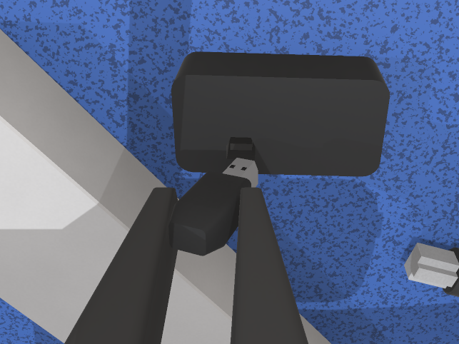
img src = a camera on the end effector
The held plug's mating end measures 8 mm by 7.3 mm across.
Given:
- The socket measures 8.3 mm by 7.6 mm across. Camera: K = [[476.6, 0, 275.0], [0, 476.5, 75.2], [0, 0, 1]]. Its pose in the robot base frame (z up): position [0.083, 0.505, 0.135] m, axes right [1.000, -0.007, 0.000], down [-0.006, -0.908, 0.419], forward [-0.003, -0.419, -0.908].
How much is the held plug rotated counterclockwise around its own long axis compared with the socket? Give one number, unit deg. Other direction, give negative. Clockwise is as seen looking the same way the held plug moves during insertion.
+2
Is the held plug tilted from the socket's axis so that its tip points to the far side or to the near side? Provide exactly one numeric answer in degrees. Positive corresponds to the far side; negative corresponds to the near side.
+5
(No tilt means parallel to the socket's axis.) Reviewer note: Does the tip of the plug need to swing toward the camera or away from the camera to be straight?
The tip needs to swing 5° toward the camera.
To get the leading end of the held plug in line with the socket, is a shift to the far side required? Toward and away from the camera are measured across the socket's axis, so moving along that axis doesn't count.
No
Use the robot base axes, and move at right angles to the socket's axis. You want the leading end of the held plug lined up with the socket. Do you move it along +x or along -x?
-x
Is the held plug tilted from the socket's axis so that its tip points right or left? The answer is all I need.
Right
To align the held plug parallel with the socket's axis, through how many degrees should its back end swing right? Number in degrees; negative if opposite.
+20
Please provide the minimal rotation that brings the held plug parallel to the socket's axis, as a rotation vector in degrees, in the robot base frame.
[8, 19, 0]
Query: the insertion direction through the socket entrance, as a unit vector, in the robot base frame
[0.00, 0.00, -1.00]
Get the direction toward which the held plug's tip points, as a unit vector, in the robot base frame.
[0.33, -0.13, -0.94]
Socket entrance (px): (240, 148)
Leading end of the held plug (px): (245, 170)
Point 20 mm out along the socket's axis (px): (235, 192)
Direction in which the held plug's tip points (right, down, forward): [0.33, -0.28, 0.90]
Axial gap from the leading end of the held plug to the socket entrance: 1 mm
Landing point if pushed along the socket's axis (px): (246, 167)
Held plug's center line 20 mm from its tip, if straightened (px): (241, 216)
